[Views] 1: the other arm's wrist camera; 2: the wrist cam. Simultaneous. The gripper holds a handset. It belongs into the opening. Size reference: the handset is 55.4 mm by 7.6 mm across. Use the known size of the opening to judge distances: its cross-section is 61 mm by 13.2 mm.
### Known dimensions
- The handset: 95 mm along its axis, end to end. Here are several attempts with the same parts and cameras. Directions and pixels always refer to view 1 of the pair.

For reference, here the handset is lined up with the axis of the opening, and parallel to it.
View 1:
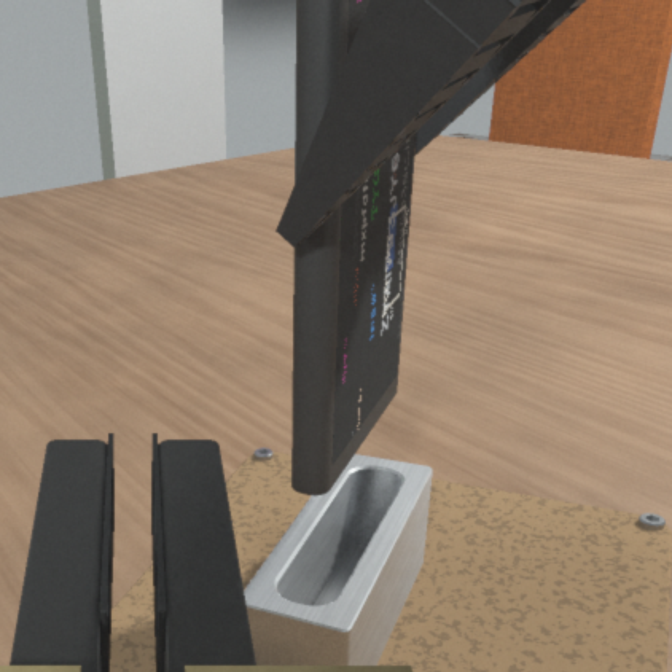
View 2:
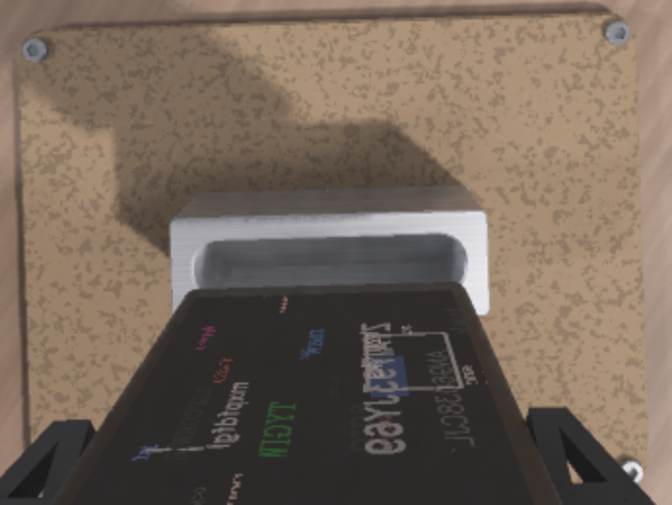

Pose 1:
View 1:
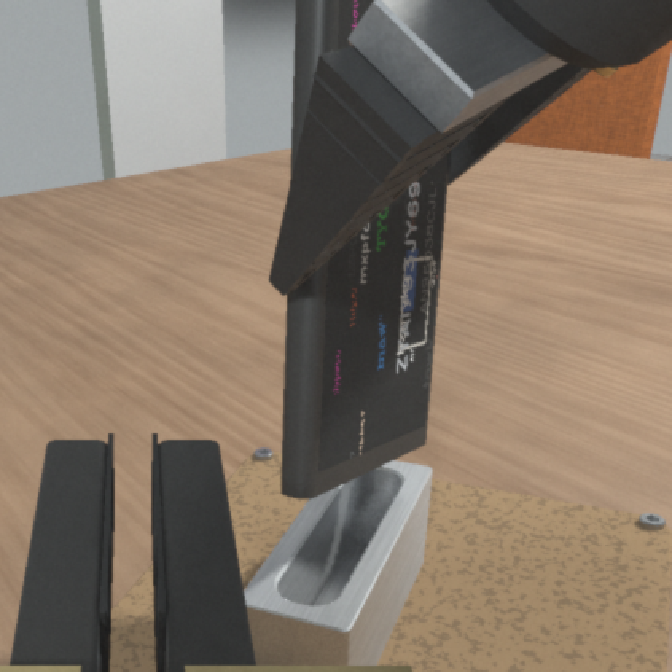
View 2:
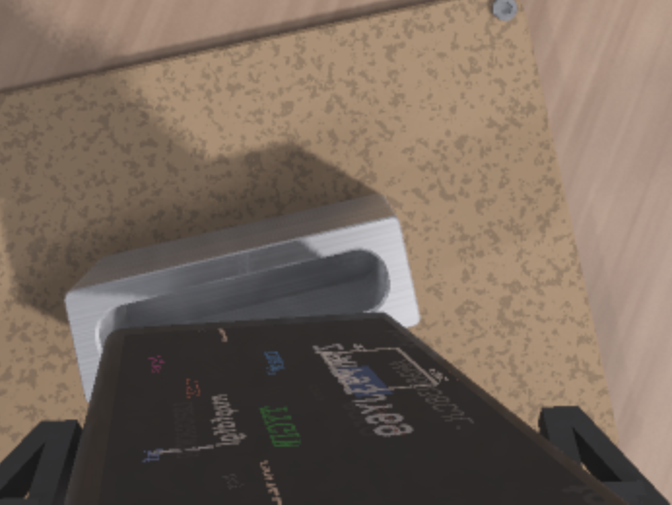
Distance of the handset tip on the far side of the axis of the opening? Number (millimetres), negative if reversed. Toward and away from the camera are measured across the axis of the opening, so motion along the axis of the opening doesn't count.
+2
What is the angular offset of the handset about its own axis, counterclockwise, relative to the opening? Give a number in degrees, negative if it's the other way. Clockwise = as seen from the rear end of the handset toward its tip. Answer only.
-13
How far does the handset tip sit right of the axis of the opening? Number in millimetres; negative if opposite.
+2
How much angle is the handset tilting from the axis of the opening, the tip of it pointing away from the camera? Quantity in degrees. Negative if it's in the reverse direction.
-12
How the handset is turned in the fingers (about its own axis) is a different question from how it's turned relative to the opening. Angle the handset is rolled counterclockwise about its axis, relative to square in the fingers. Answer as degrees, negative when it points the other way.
-2
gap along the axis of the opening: 15 mm

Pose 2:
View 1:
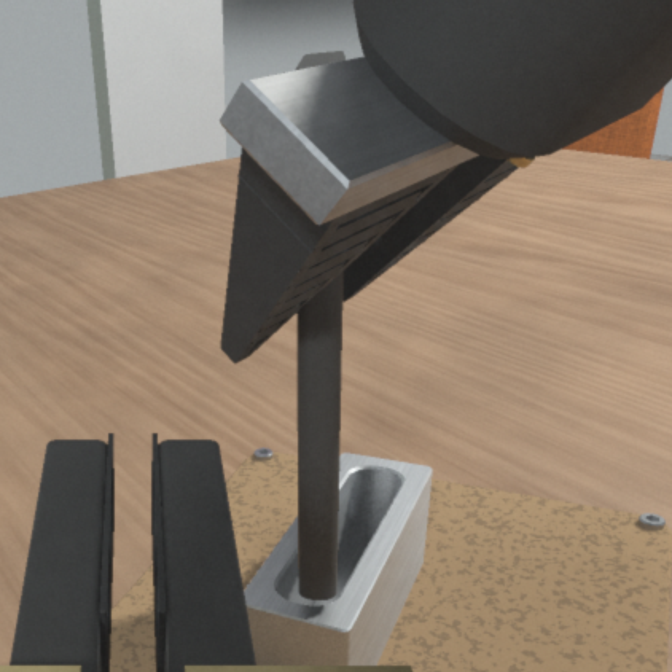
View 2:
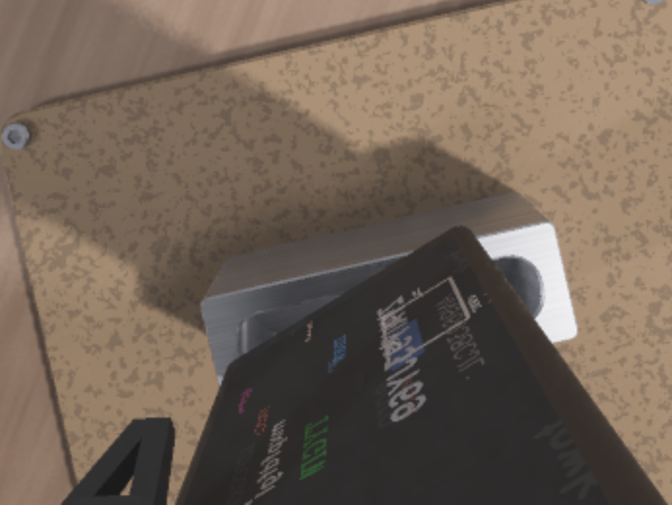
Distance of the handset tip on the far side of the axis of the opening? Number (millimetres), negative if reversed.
-5
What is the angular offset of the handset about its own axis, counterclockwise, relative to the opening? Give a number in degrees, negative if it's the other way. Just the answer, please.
+18
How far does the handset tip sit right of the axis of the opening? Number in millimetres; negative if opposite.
-6
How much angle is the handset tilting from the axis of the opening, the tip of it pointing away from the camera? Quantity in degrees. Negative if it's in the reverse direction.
-1
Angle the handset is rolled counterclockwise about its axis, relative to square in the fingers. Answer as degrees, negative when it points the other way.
+29
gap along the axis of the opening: 3 mm

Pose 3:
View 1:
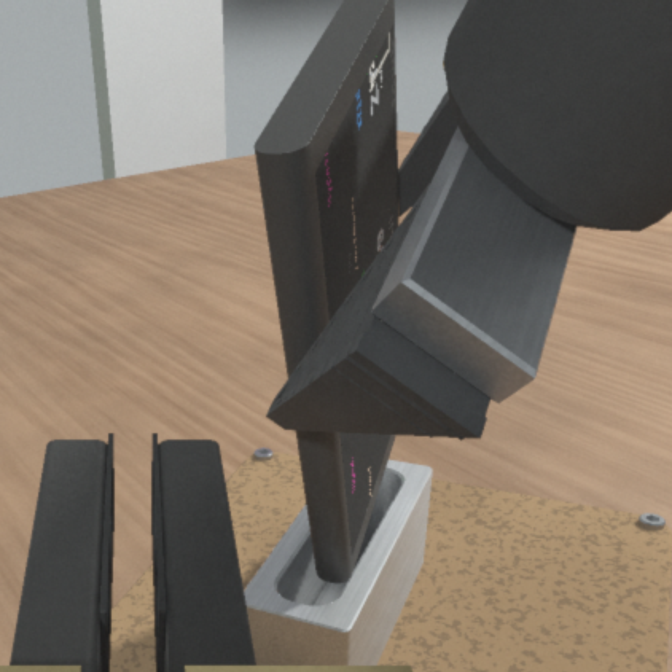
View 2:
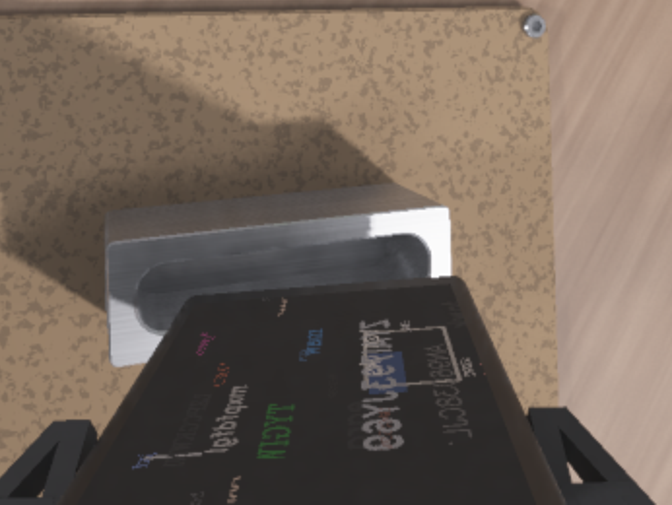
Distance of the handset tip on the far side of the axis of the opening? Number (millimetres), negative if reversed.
+3
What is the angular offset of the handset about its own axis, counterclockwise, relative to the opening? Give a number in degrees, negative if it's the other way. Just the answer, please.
+3
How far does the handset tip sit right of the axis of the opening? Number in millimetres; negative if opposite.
+3
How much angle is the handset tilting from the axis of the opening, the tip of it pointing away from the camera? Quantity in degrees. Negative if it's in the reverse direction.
+18
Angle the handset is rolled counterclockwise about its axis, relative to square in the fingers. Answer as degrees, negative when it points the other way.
+3
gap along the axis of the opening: 9 mm
